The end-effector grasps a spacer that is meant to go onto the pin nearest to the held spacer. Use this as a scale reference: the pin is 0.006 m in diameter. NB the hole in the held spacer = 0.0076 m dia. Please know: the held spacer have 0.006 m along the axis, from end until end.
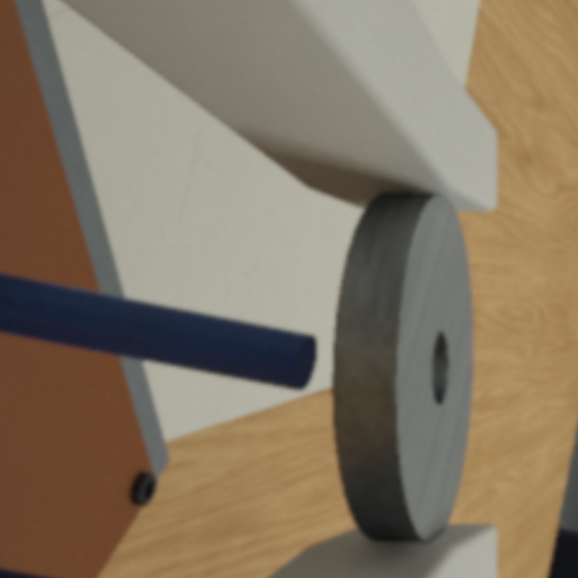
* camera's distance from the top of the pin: 13.7 cm
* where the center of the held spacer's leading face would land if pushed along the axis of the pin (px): [296, 349]
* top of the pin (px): [306, 362]
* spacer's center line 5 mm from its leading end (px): [434, 368]
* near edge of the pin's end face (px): [296, 361]
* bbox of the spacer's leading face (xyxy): [331, 191, 424, 541]
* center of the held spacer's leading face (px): [384, 366]
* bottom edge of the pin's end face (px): [299, 391]
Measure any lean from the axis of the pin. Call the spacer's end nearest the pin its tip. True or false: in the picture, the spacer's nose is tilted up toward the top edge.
False
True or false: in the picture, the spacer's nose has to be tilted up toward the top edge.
True
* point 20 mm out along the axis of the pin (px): [497, 400]
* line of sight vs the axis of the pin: 71°
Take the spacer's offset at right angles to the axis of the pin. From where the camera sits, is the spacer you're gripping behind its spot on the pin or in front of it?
In front
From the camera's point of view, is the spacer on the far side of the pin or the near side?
The near side
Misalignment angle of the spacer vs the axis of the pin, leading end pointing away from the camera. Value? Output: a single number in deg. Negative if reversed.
-1
